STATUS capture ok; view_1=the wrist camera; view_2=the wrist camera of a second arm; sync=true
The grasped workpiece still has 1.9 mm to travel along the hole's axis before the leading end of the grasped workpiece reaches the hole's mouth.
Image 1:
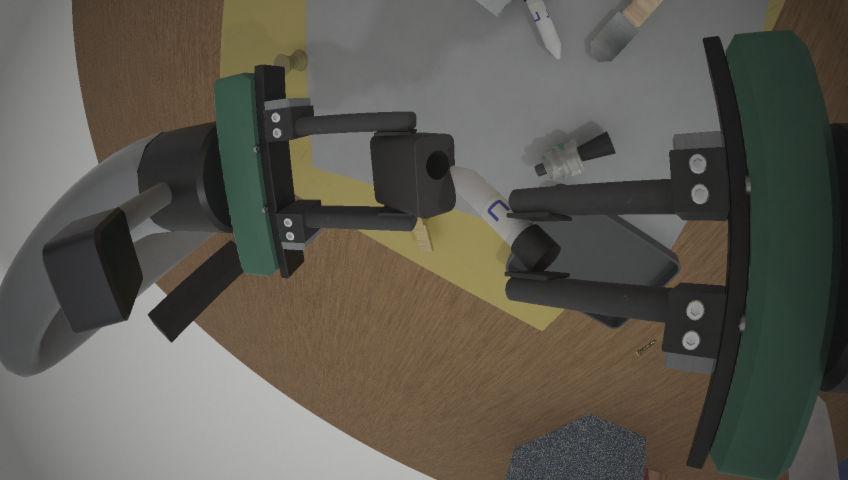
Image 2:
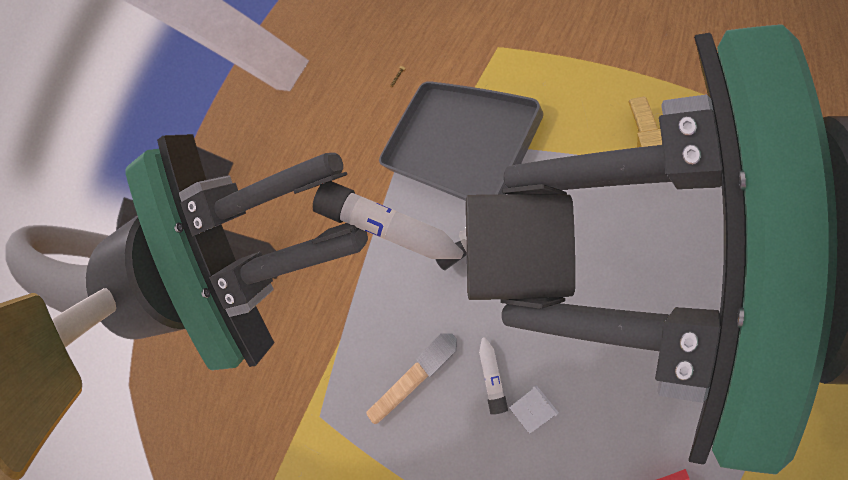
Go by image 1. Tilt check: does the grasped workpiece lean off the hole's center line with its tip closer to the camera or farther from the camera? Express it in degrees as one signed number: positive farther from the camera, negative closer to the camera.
-0.2
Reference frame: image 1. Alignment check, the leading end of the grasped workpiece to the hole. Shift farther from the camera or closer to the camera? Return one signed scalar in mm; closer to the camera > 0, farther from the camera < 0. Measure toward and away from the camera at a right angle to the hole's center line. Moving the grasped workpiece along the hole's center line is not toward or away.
+8
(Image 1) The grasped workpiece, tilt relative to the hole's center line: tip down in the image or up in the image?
up
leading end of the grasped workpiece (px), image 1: (452, 168)
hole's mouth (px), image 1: (437, 165)
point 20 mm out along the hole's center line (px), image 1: (469, 170)
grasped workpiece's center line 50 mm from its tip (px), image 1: (522, 236)
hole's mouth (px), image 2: (467, 261)
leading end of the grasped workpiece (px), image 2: (462, 255)
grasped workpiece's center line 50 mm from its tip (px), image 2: (350, 208)
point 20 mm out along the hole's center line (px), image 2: (415, 262)
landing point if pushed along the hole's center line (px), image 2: (466, 255)
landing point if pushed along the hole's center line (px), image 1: (449, 167)
